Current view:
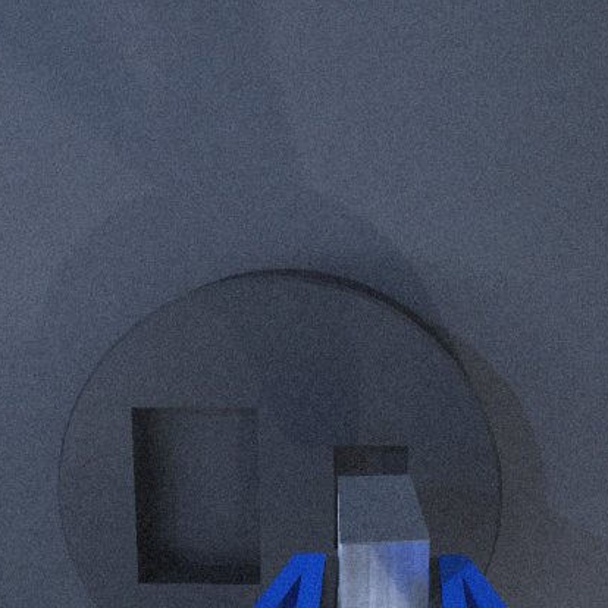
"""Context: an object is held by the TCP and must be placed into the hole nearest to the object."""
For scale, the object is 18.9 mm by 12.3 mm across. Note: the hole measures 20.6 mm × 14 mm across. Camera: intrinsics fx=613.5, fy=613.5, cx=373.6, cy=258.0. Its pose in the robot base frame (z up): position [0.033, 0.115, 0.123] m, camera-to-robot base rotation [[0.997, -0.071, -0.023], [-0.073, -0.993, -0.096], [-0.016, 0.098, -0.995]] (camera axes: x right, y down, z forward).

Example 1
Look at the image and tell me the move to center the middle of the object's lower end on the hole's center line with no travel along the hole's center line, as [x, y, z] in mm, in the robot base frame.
[-0.8, -0.4, 0.0]
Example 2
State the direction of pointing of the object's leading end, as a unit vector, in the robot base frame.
[-0.09, 0.00, -1.00]
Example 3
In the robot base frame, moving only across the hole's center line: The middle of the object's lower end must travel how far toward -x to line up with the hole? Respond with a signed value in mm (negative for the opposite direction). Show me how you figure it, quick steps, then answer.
Move to the right ≈ -0.7 mm, along [0.99, -0.11, 0.00]
Move further from the camera ≈ 0.5 mm, along [-0.11, -0.99, 0.00]
x: -0.7 × 0.99 + 0.5 × -0.11 = -0.7 mm
Final answer: 0.7
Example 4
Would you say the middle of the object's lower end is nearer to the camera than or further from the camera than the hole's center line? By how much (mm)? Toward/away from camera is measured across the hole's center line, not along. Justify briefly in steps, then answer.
Leading end at (373, 528), hole at (370, 498)
Gap along the axis ≈ 11.5 mm
Pushed straight in, it lands at (374, 495)
Its miss has a component of 2.5 px nearer to the camera
Scale that way ≈ 5.06 px/mm
Offset = 2.5 / 5.06 = 0.5 mm
Final answer: 0.5 mm nearer
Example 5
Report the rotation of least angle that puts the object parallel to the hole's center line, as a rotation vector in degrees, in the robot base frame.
[0, -5, 0]
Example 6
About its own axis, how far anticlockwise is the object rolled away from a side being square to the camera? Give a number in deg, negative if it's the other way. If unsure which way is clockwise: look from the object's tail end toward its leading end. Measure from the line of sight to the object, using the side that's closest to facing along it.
-8
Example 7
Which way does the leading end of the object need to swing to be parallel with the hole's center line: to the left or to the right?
right
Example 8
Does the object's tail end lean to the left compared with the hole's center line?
no
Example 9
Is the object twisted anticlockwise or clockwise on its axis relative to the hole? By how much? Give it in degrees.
0°
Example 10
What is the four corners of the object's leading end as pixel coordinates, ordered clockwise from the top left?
(337, 476), (410, 473), (409, 579), (337, 582)
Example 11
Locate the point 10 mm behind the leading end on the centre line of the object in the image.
(378, 562)
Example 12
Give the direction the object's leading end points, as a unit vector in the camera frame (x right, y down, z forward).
[-0.08, -0.09, 0.99]
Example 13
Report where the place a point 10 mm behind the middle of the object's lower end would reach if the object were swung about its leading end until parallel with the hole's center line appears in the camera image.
(372, 563)
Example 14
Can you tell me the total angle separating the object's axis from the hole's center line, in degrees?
5
